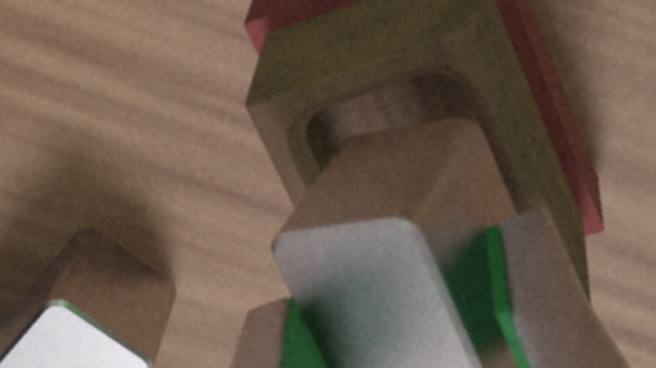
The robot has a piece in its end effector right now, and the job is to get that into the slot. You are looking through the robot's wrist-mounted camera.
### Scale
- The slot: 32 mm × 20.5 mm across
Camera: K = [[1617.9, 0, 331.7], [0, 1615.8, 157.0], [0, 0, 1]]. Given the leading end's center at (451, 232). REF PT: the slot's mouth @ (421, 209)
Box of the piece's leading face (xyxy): [342, 117, 559, 336]
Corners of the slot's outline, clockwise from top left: (293, 126), (453, 72), (544, 289), (392, 334)
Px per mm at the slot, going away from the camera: 7.1
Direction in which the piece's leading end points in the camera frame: [0.38, -0.53, 0.76]
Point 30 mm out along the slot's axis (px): (410, 350)
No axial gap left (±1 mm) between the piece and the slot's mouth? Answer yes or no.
No
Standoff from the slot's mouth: 9.1 mm
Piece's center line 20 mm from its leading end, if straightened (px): (447, 329)
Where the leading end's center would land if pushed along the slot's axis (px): (453, 194)
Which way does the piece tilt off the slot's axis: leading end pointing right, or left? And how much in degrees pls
Right, 17°
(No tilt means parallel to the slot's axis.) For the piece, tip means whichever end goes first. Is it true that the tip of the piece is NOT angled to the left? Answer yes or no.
yes
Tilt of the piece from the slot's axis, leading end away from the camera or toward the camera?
Toward
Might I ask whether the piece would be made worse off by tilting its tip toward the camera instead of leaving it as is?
Yes
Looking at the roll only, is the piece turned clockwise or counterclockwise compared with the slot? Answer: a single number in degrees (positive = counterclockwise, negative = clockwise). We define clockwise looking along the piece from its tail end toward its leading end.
0
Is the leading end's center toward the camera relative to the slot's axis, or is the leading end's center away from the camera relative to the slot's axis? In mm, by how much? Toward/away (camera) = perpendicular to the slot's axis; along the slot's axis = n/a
Toward, 2.4 mm
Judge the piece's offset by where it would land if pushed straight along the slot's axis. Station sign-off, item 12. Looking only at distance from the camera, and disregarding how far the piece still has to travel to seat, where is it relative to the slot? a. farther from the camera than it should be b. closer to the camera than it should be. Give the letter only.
b
